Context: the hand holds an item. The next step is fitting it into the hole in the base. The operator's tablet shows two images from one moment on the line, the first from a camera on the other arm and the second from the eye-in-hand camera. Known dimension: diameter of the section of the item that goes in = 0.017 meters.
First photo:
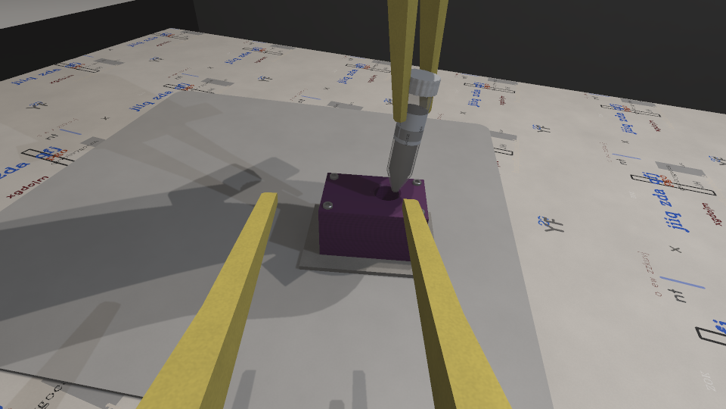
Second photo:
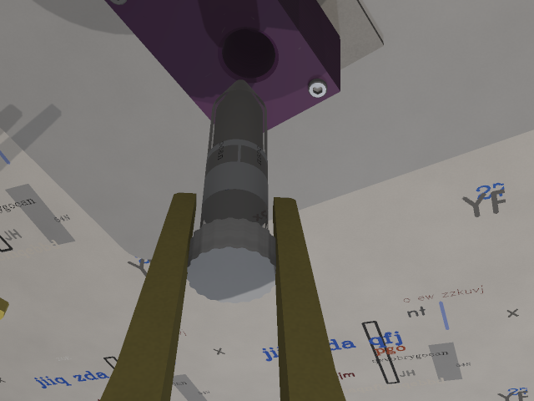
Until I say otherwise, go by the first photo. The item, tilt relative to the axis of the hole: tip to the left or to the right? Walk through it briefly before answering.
Tip at (394, 190)
50 mm back along its center line: (411, 121)
If it were straight, that would be at (403, 122)
The difference has a component of 7.7 px to the right
At about 1.69 px/mm, that's 7.7 / 1.69 = 4.6 mm
Its rear end leans asin(4.6 / 50) = 5° that way, so its tip points to the left
=> left

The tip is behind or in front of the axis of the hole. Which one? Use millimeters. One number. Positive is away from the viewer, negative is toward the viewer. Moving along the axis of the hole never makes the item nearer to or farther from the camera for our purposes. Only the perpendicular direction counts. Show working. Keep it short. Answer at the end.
The first photo: tip at (394, 190), hole at (386, 191)
The second photo: tip at (240, 85), hole at (248, 56)
Let g be the gap along the axis, d the offset away from the first photo's camera, and s the offset to the right in the first photo
s ≈ 5.4 mm
In the first photo it looks 1.3 mm out along the axis: 0.81 g + 0.59 d - 0.01 s = 1.3
In the second photo it looks 9.5 mm out along the axis: 0.48 g - 0.62 d + 0.62 s = 9.5
Solving: g = 5.7 mm, d = -5.5 mm
=> -5.5

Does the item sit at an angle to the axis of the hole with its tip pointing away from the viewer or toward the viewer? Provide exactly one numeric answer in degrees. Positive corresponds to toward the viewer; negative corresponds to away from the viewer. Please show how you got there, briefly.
Tip at (394, 190)
50 mm back along its center line: (411, 121)
If it were straight, that would be at (403, 122)
The difference has a component of 2.2 px away from the viewer
At about 0.74 px/mm, that's 2.2 / 0.74 = 3.0 mm
Its rear end leans asin(3.0 / 50) = 3° that way, so its tip points toward the viewer
=> 3

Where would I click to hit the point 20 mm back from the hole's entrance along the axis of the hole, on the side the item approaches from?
(389, 167)

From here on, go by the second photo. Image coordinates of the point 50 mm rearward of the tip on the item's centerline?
(235, 192)

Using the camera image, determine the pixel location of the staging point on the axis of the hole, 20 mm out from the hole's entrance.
(240, 88)

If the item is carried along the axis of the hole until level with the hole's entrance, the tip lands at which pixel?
(242, 76)

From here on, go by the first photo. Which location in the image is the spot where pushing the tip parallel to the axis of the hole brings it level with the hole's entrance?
(394, 197)
